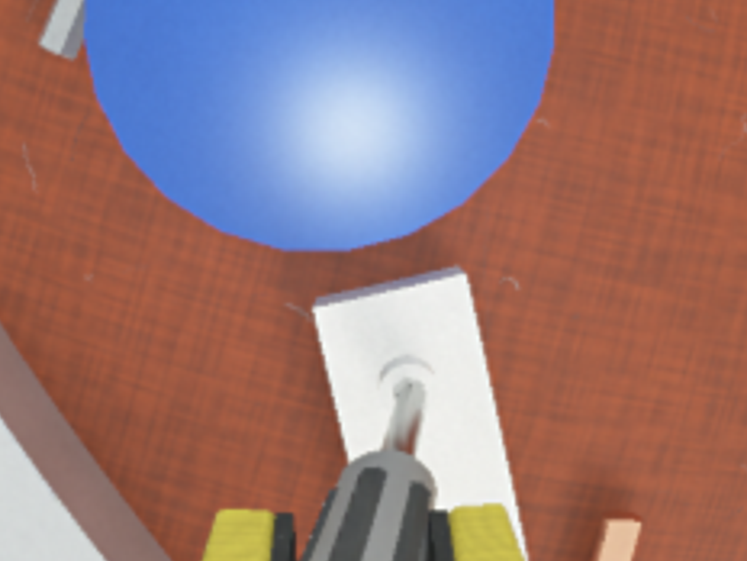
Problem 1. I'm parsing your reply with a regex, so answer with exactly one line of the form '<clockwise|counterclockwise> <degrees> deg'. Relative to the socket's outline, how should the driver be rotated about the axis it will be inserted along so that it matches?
counterclockwise 11.1 deg

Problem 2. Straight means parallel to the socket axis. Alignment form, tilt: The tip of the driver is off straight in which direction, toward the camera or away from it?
The tip is off straight by 4.9° toward the camera.

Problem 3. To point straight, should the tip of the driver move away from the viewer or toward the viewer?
away

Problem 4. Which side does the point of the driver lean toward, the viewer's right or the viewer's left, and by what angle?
The viewer's right, 10.1°

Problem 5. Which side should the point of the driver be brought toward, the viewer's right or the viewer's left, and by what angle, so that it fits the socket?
The viewer's left, 10.1°
